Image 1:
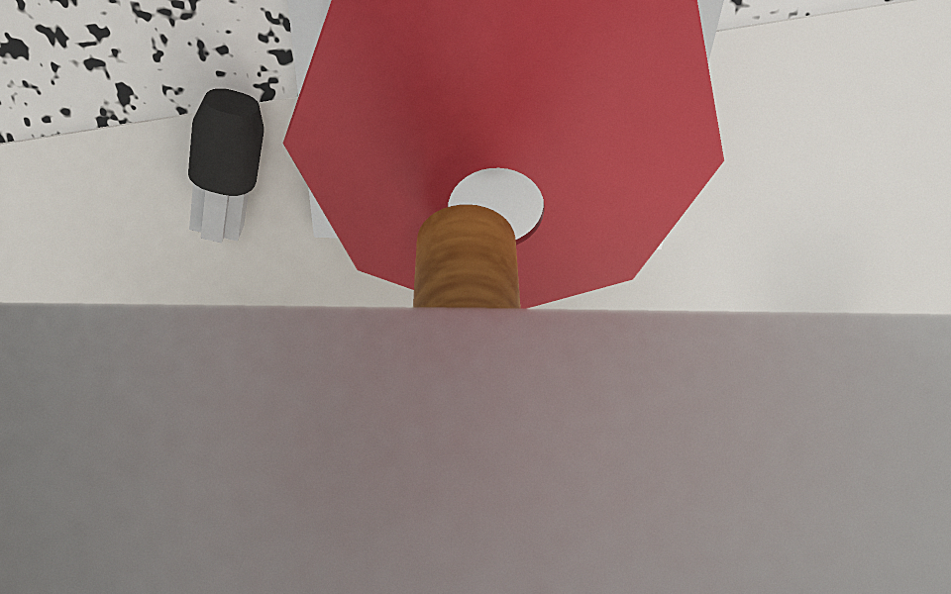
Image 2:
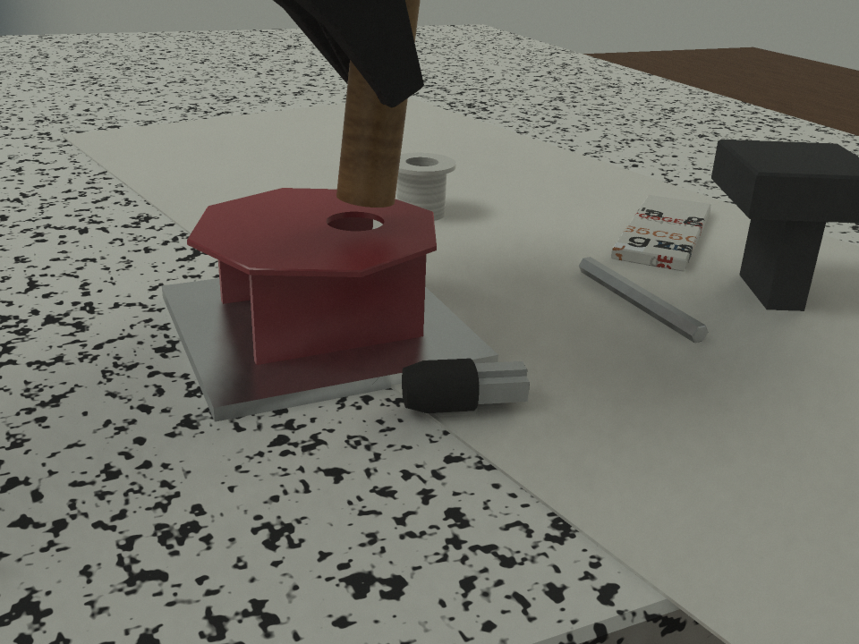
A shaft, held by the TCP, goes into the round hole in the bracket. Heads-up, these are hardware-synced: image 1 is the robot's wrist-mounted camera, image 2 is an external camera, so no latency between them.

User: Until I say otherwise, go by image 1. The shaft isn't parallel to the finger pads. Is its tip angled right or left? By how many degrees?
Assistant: Left, 1°
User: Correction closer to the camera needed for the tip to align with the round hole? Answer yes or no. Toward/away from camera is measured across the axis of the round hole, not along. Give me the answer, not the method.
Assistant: Yes
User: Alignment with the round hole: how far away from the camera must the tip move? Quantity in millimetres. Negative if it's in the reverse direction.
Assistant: -1
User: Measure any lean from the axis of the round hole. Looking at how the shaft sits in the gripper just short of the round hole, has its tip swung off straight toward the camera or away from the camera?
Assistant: Its tip has swung 7° toward the camera.
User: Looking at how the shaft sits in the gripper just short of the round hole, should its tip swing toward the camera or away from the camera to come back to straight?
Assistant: Its tip should swing 7° away from the camera.
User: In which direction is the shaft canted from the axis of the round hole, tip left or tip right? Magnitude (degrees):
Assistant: 0°
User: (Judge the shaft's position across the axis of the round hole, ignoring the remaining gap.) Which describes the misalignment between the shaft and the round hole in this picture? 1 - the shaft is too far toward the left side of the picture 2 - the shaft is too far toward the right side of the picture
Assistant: 1
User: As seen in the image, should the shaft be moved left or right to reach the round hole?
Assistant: Right
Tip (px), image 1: [466, 242]
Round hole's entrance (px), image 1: [495, 210]
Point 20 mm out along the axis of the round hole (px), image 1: [498, 272]
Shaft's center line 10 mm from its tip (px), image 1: [466, 280]
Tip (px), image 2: [365, 199]
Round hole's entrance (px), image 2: [355, 221]
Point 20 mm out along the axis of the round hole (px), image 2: [355, 161]
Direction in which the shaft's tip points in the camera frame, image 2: [-0.14, 0.92, 0.38]
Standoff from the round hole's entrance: 9 mm
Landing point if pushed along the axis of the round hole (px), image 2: [365, 226]
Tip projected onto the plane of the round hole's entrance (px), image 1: [466, 215]
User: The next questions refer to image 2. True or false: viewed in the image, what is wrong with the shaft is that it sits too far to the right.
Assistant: True
